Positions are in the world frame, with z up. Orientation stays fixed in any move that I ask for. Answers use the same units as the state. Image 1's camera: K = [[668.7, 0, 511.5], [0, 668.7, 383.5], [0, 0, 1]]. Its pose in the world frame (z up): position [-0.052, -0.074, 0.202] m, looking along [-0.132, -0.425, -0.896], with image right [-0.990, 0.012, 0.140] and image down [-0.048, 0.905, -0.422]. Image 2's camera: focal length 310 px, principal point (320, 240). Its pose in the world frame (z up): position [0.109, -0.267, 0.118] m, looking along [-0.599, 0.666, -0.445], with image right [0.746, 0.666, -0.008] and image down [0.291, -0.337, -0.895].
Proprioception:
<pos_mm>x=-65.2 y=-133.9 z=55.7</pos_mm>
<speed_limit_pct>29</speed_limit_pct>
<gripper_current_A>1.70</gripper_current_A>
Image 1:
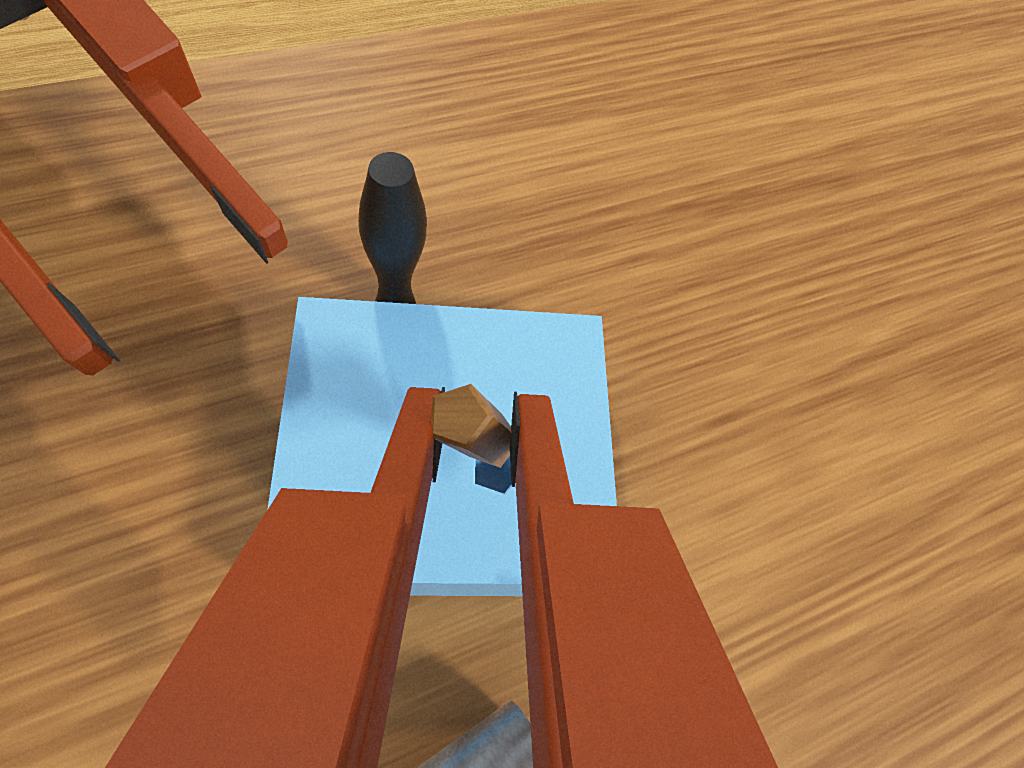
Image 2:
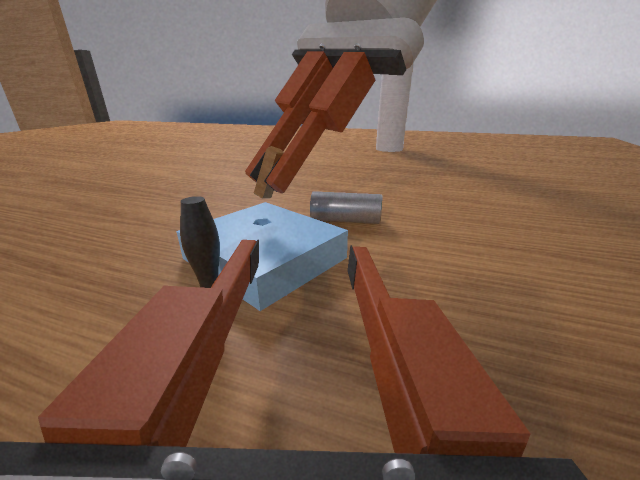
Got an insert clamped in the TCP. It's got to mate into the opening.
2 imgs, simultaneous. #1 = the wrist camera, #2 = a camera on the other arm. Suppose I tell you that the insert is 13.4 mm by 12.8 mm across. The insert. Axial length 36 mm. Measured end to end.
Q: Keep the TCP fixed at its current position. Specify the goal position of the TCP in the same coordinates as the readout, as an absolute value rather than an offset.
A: x=-65.2 y=-133.9 z=55.7
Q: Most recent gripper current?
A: 1.70 A
